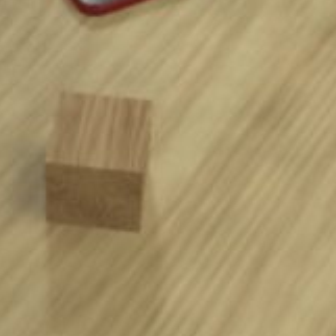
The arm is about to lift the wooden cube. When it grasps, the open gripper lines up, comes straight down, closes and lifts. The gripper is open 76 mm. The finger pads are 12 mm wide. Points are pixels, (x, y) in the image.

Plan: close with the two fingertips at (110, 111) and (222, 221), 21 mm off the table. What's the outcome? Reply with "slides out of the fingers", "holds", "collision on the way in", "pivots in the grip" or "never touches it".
slides out of the fingers
